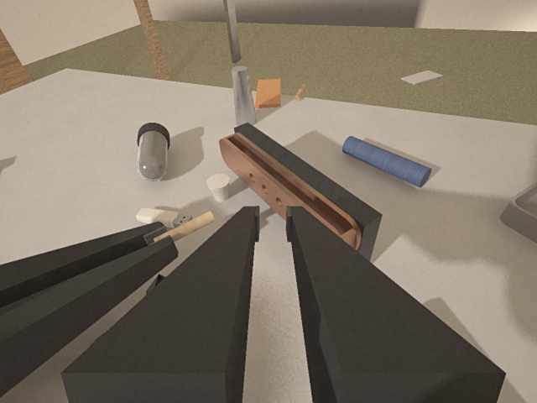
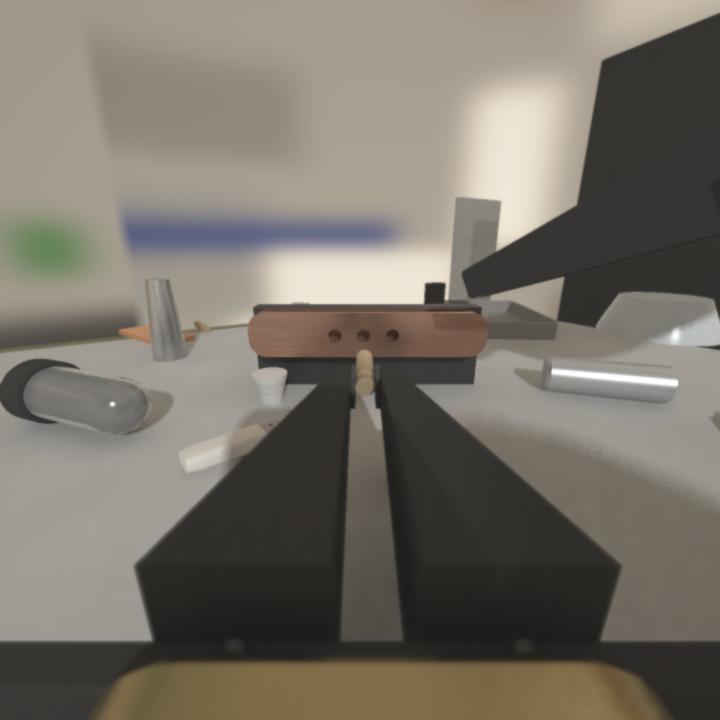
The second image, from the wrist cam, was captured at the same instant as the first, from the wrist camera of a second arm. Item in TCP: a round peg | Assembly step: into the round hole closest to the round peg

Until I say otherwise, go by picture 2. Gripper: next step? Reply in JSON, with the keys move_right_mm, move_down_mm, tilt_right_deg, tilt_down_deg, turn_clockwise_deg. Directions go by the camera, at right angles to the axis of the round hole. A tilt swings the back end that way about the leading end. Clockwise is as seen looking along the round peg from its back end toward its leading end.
{"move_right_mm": 0.1, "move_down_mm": -0.1, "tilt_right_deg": 0, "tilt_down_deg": 0, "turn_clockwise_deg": 0}
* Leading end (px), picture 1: (212, 216)
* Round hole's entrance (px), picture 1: (265, 189)
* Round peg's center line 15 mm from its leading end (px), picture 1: (192, 226)
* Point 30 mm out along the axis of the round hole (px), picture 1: (230, 207)
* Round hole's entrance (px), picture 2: (363, 335)
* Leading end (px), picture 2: (364, 357)
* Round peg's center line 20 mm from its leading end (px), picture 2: (364, 370)
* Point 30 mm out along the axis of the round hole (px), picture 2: (364, 349)
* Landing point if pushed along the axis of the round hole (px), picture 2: (363, 336)
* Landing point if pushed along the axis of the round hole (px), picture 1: (265, 189)
